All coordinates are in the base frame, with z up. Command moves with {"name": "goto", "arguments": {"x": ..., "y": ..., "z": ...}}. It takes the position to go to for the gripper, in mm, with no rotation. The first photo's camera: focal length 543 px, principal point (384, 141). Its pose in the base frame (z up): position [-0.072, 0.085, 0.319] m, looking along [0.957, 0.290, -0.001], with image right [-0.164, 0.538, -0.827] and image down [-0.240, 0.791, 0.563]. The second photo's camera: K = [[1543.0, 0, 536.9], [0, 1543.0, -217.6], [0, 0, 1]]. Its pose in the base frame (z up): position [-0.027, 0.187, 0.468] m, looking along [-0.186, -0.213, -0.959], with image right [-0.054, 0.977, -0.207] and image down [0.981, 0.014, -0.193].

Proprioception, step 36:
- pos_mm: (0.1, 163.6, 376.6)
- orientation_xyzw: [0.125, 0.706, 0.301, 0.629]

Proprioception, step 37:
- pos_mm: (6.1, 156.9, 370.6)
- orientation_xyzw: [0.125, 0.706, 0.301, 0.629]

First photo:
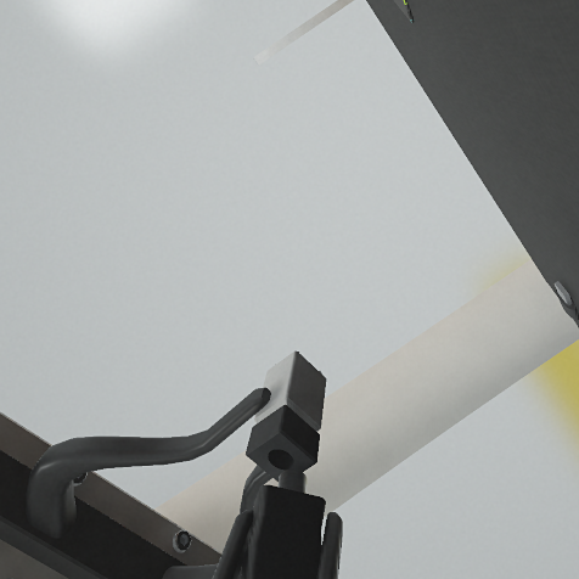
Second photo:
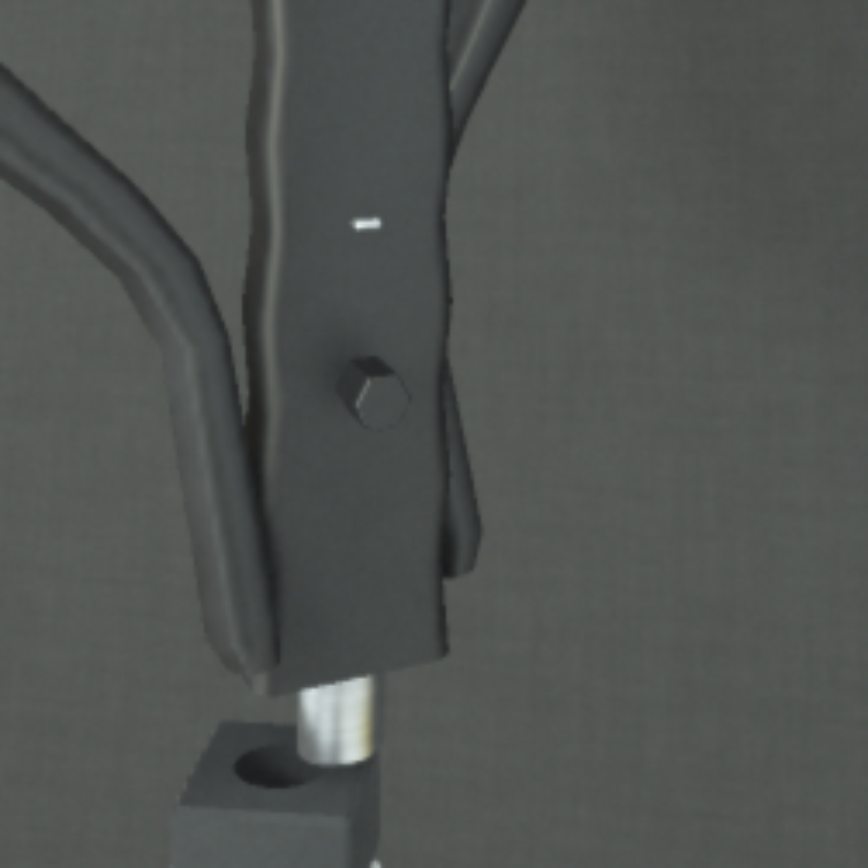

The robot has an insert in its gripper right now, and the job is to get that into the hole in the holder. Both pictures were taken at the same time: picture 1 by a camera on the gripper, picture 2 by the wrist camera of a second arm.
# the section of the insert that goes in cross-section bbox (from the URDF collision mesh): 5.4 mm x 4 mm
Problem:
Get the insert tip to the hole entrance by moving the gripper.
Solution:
{"name": "goto", "arguments": {"x": 7.6, "y": 153.2, "z": 370.8}}

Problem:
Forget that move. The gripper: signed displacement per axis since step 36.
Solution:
(6.0, -6.7, -6.0)
